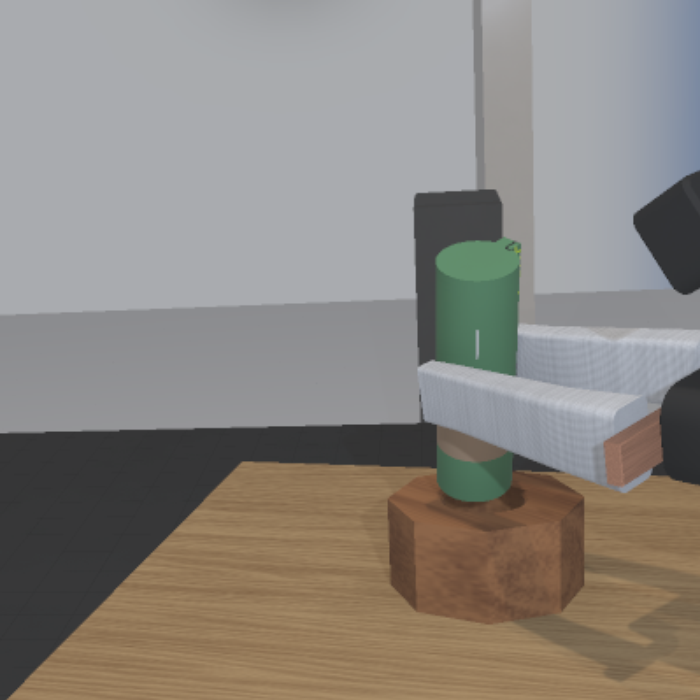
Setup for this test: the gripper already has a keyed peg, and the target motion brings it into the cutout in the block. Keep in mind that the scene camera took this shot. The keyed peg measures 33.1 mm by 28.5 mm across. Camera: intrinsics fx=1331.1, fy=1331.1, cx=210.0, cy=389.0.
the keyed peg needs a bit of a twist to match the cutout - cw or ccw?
cw
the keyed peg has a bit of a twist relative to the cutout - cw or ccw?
ccw
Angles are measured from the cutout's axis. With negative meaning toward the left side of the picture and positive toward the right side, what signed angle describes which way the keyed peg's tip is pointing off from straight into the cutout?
-2°
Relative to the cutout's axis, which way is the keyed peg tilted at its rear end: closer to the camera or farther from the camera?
closer
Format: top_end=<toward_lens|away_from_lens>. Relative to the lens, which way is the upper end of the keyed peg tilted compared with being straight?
top_end=toward_lens
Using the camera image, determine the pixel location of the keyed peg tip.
[474, 478]
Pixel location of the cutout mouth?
[483, 498]
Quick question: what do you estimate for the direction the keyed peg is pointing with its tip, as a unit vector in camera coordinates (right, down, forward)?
[0.10, 0.82, 0.56]
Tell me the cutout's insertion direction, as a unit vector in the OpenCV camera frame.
[0.07, 0.97, 0.24]
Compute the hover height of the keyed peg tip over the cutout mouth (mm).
7
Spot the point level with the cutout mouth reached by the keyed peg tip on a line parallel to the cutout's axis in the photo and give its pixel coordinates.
[474, 495]
